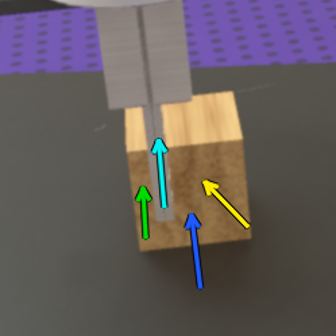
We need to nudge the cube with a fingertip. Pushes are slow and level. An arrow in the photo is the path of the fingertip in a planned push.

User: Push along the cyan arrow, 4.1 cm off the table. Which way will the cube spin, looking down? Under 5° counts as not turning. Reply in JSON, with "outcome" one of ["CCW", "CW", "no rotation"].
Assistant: {"outcome": "CW"}

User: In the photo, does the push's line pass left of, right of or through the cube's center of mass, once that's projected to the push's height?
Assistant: Left of it

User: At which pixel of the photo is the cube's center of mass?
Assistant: [187, 169]

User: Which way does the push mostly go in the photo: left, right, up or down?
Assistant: up

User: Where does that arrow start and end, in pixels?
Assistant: From [164, 206] to [158, 140]
